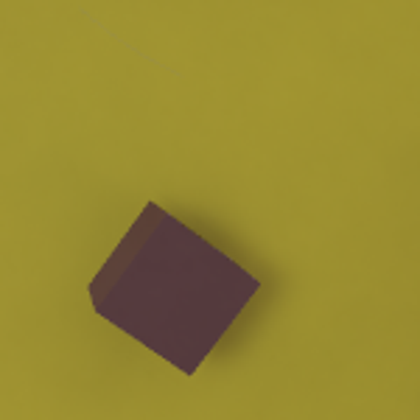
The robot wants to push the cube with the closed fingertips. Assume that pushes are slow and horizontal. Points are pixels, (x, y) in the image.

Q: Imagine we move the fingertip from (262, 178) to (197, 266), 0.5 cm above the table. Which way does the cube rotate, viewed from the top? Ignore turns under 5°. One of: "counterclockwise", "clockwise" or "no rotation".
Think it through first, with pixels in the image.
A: In the image, it goes mostly down.
The center of mass is at (169, 284). Projected to the push's height, it's at (164, 277).
The push's line passes right of the center of mass.
Pushing down, right of the center of mass, turns it clockwise.
Answer: clockwise
